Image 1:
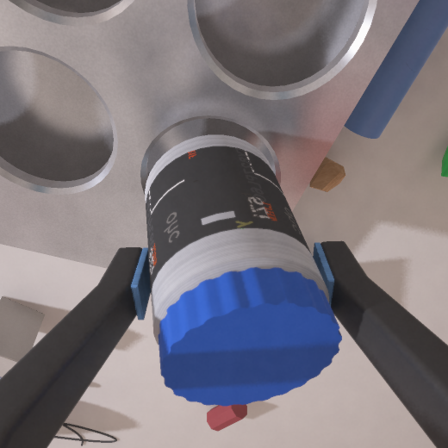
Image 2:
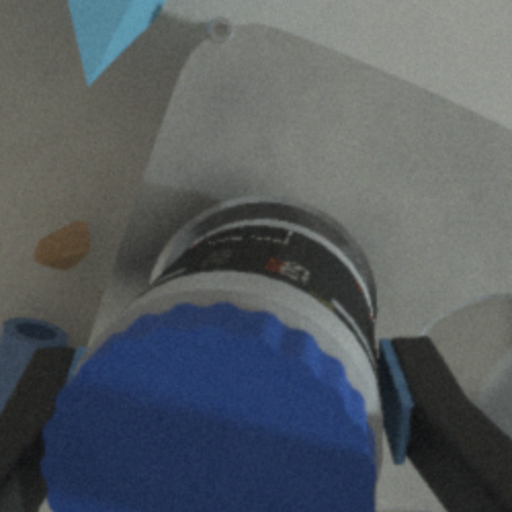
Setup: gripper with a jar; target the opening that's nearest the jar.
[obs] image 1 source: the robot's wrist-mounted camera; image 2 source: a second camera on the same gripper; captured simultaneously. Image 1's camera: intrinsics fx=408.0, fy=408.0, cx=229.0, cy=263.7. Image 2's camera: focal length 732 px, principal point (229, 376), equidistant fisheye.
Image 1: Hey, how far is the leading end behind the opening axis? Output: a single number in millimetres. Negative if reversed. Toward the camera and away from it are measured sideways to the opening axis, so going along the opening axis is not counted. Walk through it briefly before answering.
Image 1: leading end at (210, 192), opening at (211, 182)
Image 2: leading end at (264, 324), opening at (262, 310)
Let g be the gap along the axis, d the offset away from image 1's camera, and s the offset to the right in image 1
s ≈ -0.1 mm
In image 1 it looks 3.9 mm out along the axis: 0.56 g + 0.83 d = 3.9
In image 2 it looks 3.5 mm out along the axis: 0.3 g - 0.93 d - 0.21 s = 3.5
Solving: g = 8.5 mm, d = -1.0 mm
=> -1.0
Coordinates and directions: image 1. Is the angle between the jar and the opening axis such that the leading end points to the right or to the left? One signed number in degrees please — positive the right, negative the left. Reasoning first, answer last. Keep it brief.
Leading end at (210, 192)
50 mm back along its center line: (232, 280)
If it were straight, that would be at (208, 280)
The difference has a component of 24.6 px to the right
At about 3.03 px/mm, that's 24.6 / 3.03 = 8.1 mm
Its back end leans asin(8.1 / 50) = 9° that way, so its leading end points to the left
=> -9
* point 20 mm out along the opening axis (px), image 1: (210, 211)
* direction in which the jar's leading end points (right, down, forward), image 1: [-0.18, -0.70, 0.69]
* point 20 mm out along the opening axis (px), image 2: (267, 336)
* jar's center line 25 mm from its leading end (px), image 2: (251, 359)
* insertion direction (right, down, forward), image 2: [-0.01, -0.38, 0.93]
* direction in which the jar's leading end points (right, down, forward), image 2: [0.16, -0.37, 0.92]
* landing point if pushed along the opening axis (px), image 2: (262, 314)
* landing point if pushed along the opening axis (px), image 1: (210, 180)
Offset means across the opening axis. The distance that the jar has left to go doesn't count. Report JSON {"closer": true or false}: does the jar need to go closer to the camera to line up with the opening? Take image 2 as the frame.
{"closer": true}
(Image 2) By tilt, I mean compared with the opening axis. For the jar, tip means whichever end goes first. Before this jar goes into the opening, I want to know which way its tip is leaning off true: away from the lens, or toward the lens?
Away from the lens
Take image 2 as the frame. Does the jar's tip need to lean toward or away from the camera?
It needs to lean toward the camera.
